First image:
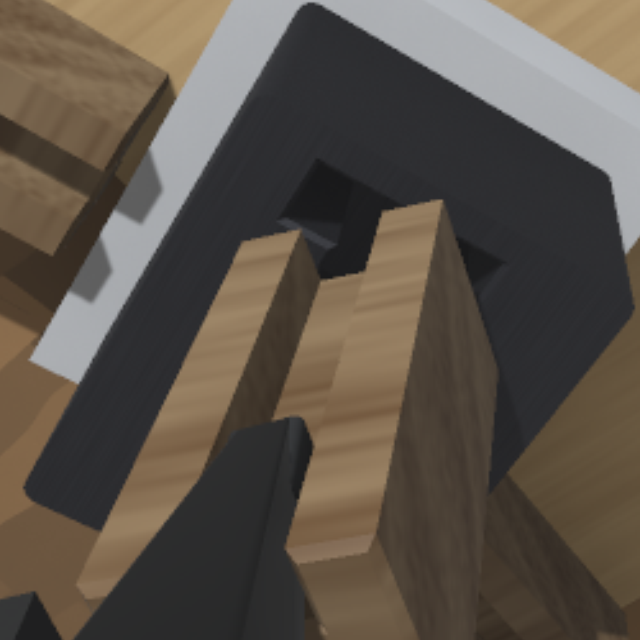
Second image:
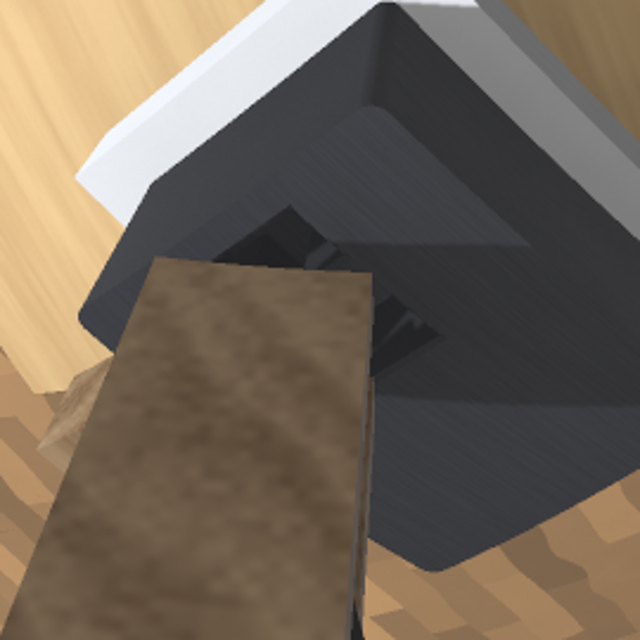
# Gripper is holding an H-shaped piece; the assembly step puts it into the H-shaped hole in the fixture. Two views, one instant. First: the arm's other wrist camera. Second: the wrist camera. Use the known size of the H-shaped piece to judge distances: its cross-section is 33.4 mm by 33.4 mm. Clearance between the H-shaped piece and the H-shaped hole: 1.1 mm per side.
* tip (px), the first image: (374, 303)
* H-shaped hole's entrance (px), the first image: (360, 294)
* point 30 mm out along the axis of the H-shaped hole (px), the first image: (337, 400)
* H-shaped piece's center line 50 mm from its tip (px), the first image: (316, 522)
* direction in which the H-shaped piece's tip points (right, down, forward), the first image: [0.05, -0.43, 0.90]
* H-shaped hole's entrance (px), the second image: (291, 327)
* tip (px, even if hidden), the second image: (270, 338)
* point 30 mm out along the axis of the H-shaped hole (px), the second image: (265, 448)
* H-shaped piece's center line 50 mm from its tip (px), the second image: (218, 586)
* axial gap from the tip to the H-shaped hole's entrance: 8.1 mm
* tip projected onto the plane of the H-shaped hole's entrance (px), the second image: (277, 309)
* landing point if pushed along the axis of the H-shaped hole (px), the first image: (379, 277)

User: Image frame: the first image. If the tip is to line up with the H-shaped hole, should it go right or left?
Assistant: left

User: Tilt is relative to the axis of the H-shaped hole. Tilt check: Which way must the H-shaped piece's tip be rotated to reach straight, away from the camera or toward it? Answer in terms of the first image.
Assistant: The tip must be rotated 1.9° away from the camera.

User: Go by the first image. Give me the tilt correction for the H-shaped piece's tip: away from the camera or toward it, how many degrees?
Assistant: Away from the camera, 1.9°

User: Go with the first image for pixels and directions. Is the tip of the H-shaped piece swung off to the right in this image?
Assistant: Yes.

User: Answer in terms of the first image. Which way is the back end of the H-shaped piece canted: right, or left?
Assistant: It's canted left.

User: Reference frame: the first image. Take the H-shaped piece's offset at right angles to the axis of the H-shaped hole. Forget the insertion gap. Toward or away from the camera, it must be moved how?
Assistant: Away from the camera

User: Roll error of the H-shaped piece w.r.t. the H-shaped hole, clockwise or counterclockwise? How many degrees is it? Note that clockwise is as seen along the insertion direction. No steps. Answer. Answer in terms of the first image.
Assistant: clockwise, 42.7°

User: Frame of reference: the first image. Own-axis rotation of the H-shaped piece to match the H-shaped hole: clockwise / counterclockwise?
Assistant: counterclockwise

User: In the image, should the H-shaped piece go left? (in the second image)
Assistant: No

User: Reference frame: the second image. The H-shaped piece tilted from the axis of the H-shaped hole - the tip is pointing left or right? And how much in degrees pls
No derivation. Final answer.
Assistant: left, 1.3°
